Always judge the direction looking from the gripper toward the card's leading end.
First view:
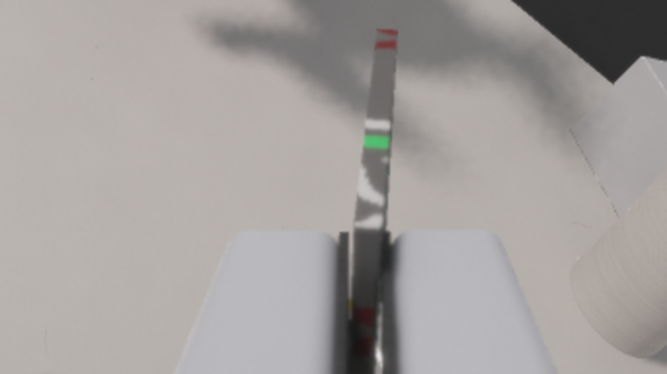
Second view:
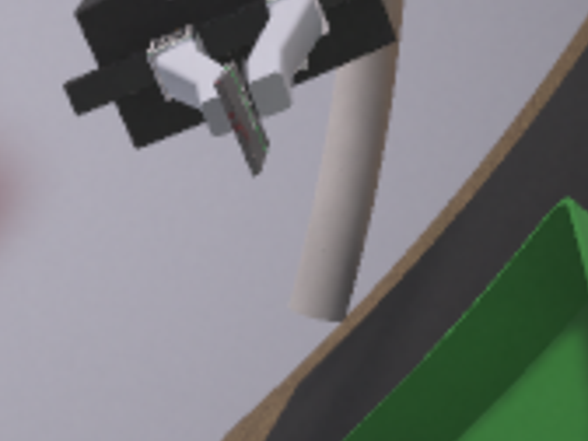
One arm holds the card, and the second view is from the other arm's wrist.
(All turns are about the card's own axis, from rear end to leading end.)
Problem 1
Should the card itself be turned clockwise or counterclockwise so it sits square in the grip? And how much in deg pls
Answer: counterclockwise, 3°

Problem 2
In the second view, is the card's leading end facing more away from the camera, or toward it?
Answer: toward
